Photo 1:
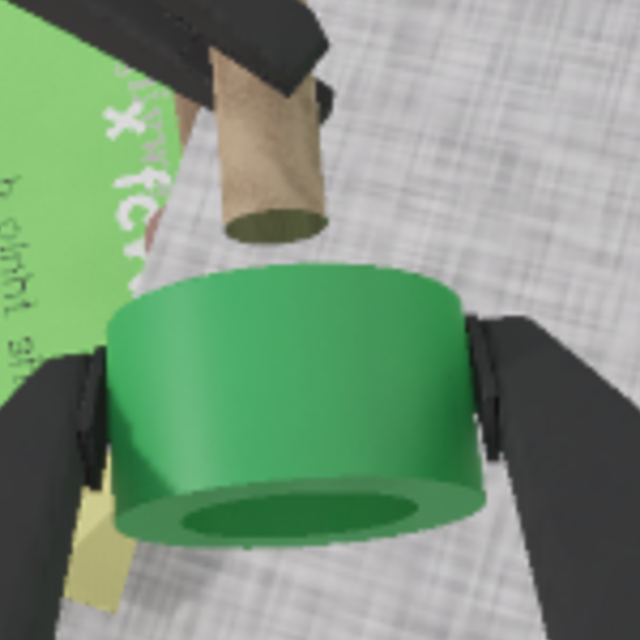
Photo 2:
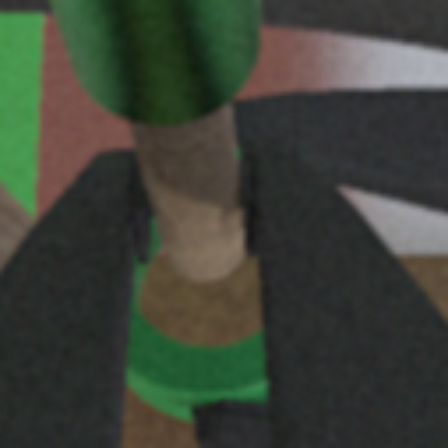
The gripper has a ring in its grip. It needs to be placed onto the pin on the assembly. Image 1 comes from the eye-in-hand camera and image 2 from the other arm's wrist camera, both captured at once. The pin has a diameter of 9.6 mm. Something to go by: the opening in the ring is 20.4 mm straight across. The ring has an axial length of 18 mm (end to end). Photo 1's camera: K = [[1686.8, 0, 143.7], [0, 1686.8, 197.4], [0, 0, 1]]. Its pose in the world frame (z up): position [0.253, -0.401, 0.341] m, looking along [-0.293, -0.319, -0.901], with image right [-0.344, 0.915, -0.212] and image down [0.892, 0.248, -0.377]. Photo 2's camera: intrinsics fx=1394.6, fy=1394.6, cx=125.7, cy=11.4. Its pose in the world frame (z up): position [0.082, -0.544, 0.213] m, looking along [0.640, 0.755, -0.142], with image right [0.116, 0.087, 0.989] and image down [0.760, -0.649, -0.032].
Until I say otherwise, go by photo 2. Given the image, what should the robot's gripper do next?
It's lined up and straight, so slide it straight on.
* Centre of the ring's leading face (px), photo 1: (283, 320)
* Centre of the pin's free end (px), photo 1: (275, 227)
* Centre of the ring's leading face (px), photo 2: (208, 262)
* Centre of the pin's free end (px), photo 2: (204, 240)
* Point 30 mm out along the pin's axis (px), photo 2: (217, 307)
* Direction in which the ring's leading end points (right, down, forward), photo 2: [-0.11, -0.45, -0.89]
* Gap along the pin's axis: 9 mm
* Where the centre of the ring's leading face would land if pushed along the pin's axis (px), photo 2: (204, 240)
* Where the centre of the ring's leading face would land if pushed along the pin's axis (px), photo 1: (275, 227)
